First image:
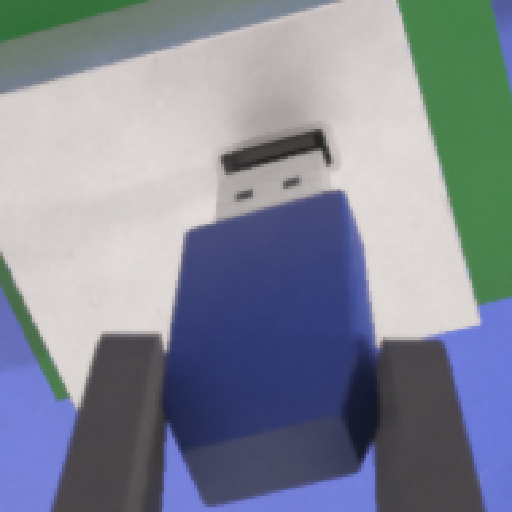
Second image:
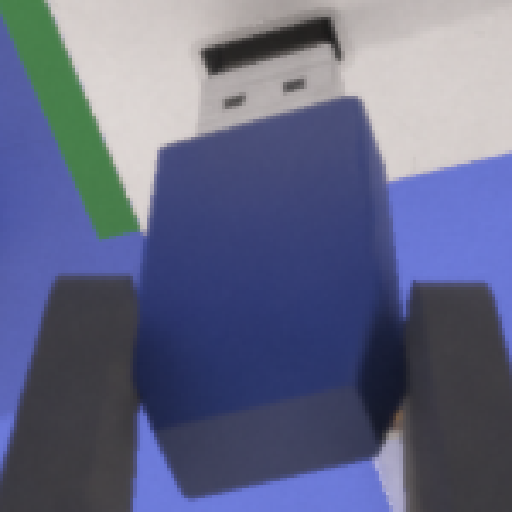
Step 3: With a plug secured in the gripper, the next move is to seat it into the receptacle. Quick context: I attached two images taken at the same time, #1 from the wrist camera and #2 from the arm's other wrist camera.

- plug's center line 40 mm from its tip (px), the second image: (268, 412)
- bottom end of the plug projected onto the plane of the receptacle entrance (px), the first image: (275, 159)
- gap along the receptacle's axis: 4.6 mm
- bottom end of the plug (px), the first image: (275, 179)

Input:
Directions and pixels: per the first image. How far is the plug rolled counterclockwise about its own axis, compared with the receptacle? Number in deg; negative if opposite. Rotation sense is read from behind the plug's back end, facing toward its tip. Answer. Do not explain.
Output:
1

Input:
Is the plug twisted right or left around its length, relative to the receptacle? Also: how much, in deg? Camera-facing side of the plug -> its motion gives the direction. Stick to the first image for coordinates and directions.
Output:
left, 1°
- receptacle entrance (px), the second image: (271, 55)
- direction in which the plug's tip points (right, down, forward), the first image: [0.02, -0.43, 0.90]
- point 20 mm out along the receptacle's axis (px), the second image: (269, 181)
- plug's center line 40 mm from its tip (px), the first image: (271, 438)
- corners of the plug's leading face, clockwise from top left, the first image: (217, 176), (320, 148), (332, 182), (231, 209)
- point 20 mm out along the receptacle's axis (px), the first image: (275, 258)

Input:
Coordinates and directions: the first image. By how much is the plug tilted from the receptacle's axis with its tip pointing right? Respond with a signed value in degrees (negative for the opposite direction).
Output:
0
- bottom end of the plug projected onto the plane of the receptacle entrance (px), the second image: (273, 55)
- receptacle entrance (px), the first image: (276, 159)
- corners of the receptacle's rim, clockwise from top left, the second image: (198, 48), (330, 14), (345, 61), (215, 94)
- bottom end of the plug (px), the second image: (272, 81)

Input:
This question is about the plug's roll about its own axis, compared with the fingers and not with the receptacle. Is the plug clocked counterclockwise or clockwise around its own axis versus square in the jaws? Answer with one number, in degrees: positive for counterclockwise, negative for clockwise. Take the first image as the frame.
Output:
19

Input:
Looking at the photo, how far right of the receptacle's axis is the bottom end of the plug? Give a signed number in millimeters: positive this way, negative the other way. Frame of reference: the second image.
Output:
0.1
